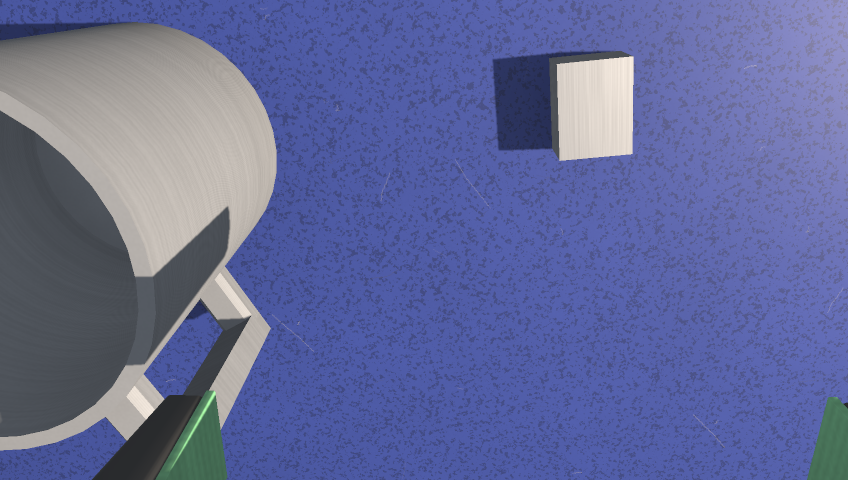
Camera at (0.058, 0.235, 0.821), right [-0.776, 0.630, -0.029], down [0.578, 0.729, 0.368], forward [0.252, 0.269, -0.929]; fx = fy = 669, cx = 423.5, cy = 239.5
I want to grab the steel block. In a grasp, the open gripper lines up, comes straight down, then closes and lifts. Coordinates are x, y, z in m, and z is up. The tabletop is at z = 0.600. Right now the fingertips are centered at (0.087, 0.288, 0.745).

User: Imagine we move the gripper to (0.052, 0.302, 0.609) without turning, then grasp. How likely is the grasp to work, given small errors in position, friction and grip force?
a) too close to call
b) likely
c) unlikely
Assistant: b

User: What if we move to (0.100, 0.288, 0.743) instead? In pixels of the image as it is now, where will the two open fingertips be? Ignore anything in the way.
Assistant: (166, 469) and (728, 477)

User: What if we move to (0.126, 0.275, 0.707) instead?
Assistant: (99, 367) and (505, 371)

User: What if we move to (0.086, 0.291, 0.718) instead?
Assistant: (285, 342) and (751, 346)
